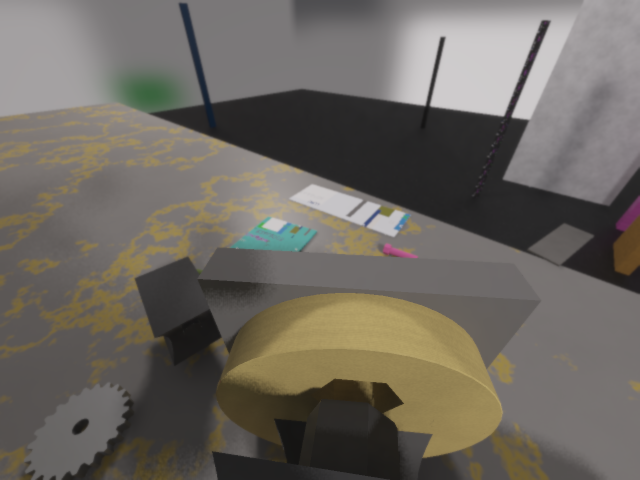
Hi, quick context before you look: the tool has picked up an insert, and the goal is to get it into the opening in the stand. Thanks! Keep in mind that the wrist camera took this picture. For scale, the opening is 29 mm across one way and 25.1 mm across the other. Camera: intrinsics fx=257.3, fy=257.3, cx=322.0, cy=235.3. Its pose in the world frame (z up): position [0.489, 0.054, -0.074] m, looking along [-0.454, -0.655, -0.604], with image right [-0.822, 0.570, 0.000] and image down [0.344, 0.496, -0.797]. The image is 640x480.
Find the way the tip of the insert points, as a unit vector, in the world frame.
[-0.70, -0.71, -0.02]
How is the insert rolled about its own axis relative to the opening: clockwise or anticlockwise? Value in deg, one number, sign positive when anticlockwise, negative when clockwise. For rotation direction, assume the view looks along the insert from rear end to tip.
+13
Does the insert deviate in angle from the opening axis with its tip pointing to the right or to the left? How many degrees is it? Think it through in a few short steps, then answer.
Tip at (350, 417)
10 mm back along its center line: (347, 461)
If it were straight, that would be at (350, 461)
The difference has a component of 3.2 px to the left
At about 3.83 px/mm, that's 3.2 / 3.83 = 0.8 mm
Its rear end leans asin(0.8 / 10) = 5° that way, so its tip points to the right
Answer: 5 deg right
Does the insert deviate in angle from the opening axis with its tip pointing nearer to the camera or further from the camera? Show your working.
Tip at (350, 417)
10 mm back along its center line: (347, 461)
If it were straight, that would be at (350, 461)
The difference has a component of 0.3 px nearer to the camera
At about 1.04 px/mm, that's 0.3 / 1.04 = 0.3 mm
Its rear end leans asin(0.3 / 10) = 2° that way, so its tip points further from the camera
Answer: further
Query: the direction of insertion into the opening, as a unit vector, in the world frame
[-0.64, -0.77, 0.00]
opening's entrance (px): (356, 399)
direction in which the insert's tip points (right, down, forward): [0.17, -0.58, 0.80]
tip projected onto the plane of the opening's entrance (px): (350, 398)
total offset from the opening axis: 2.0 mm
